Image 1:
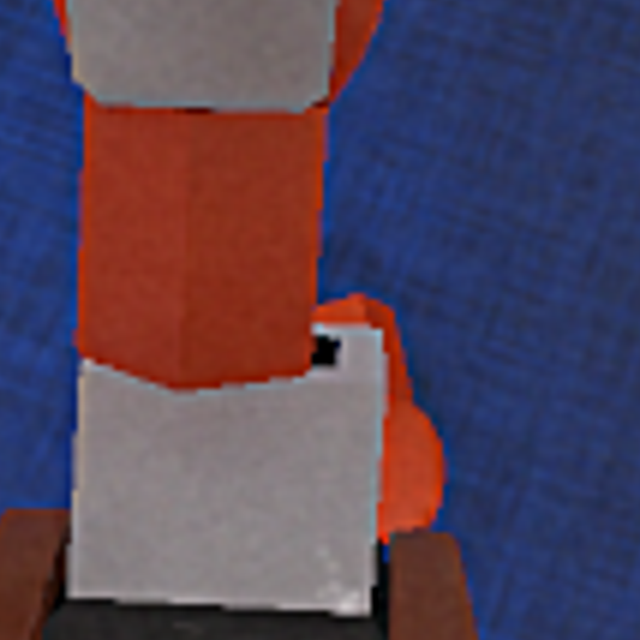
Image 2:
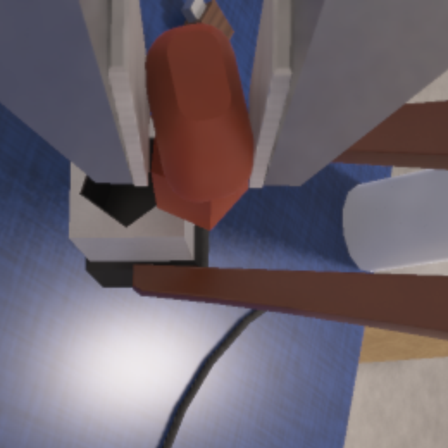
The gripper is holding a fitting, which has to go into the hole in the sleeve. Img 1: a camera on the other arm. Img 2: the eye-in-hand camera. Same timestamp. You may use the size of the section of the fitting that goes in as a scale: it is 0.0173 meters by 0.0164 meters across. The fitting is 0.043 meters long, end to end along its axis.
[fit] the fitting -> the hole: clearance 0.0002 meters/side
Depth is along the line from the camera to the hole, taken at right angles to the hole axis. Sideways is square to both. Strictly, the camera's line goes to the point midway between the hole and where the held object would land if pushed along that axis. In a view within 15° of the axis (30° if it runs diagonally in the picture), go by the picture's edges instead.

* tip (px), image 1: (199, 356)
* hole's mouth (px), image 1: (242, 346)
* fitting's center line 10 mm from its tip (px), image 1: (205, 225)
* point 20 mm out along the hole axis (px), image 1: (257, 101)
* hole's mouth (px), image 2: (127, 177)
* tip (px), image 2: (199, 185)
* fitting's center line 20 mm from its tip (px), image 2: (199, 143)
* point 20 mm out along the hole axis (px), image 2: (105, 135)
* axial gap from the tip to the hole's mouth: 2.0 mm
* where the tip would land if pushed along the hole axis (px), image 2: (200, 189)
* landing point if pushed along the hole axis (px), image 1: (197, 382)
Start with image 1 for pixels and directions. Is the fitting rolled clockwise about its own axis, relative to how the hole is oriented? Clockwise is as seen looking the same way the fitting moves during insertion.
no
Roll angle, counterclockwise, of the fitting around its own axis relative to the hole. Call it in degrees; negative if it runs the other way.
13
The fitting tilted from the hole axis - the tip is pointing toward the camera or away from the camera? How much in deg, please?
5° away
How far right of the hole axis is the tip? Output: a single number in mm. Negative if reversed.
-3.3
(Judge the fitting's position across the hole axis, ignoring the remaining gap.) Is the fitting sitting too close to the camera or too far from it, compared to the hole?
Too close
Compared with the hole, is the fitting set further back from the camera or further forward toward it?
Further forward
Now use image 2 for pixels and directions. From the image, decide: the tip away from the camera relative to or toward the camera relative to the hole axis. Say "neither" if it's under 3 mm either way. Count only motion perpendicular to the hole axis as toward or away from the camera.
toward
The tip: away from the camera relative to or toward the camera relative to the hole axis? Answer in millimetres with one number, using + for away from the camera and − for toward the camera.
-7.7
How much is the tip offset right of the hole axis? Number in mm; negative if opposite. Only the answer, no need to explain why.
12.1
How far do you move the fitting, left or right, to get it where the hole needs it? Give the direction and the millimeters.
12.1 mm left
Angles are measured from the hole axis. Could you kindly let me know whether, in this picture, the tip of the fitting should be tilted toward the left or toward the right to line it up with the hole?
The tip should be tilted toward the right.
